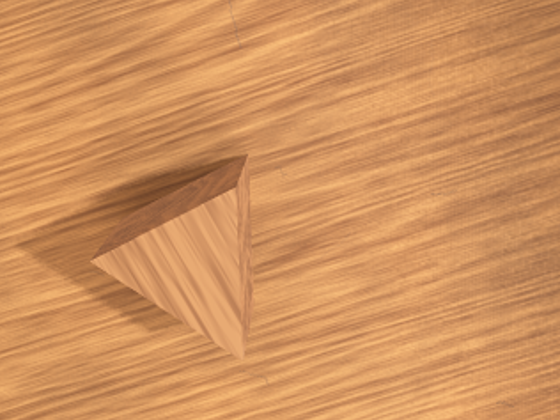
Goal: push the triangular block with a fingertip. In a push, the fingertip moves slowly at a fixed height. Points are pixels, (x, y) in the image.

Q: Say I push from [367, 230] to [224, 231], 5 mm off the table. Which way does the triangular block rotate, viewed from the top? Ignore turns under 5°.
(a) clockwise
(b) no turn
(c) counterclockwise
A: b
